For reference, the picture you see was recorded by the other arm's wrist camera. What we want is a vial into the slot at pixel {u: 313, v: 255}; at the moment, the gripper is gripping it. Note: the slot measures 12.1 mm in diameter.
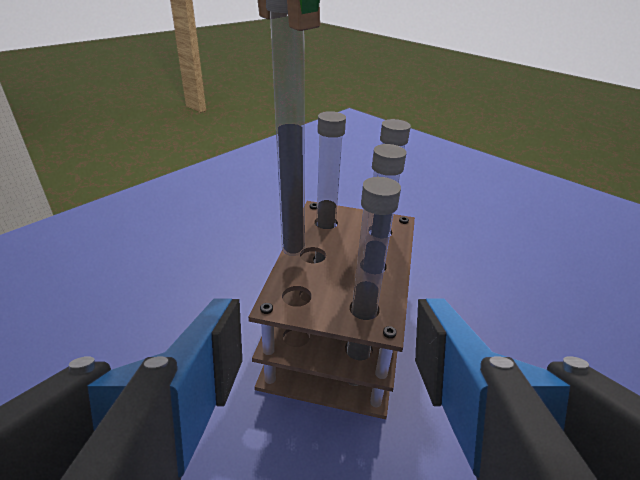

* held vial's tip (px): (293, 249)
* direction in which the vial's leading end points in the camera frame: [-0.03, 0.78, 0.62]
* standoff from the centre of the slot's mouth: 0.81 cm
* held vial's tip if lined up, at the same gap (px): (313, 240)
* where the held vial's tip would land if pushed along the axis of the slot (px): (293, 263)

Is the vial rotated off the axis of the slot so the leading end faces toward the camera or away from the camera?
away

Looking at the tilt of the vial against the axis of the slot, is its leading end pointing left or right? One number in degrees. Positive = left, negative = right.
-1

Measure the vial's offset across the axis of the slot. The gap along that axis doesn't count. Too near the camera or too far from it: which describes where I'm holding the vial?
Too near the camera.

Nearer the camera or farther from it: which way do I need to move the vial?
Farther from it.
